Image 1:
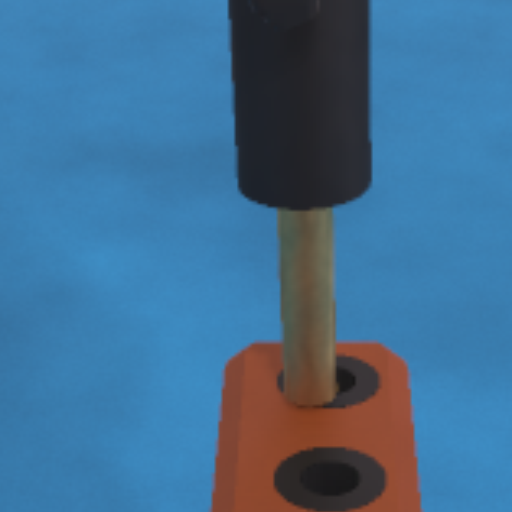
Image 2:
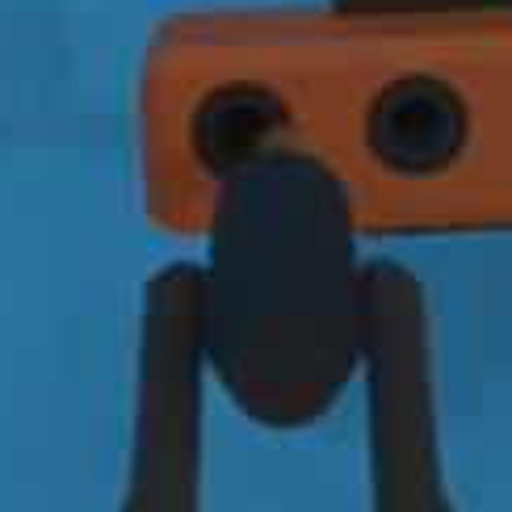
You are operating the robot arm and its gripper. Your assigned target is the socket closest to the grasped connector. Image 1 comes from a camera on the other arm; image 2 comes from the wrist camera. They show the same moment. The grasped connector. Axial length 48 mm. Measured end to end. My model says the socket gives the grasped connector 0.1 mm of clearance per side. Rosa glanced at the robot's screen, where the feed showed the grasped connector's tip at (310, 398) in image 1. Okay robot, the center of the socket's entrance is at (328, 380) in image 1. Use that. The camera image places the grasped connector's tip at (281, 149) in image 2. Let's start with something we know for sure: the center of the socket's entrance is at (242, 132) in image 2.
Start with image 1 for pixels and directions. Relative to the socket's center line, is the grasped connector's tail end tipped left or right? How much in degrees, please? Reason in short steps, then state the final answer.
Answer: Tip at (310, 398)
20 mm back along its center line: (303, 155)
If it were straight, that would be at (310, 157)
The difference has a component of 6.5 px left
At about 14.38 px/mm, that's 6.5 / 14.38 = 0.5 mm
Its tail end leans asin(0.5 / 20) = 1° that way, so its tip points right
So: 1° left
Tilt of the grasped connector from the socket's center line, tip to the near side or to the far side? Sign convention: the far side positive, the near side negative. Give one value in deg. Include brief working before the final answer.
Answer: If it were straight, the grasped connector would be seen about 58° from end-on
It's seen about 58° from end-on
Its tail end leans 58 - 58 = 0°
So: 0
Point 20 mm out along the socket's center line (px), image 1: (330, 143)
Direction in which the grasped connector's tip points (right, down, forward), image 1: [0.02, 0.86, 0.50]
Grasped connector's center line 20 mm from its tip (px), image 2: (282, 225)
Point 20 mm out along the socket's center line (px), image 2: (241, 199)
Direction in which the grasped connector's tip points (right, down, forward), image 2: [0.03, -0.20, 0.98]
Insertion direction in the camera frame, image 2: [0.02, -0.18, 0.98]
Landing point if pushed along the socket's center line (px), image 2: (281, 149)
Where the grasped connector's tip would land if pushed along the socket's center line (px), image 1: (310, 400)
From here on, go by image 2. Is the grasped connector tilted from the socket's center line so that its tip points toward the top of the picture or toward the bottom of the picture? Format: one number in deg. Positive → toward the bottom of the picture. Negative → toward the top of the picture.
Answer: -1
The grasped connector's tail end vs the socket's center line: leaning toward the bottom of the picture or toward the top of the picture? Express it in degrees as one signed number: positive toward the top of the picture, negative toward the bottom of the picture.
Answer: -1
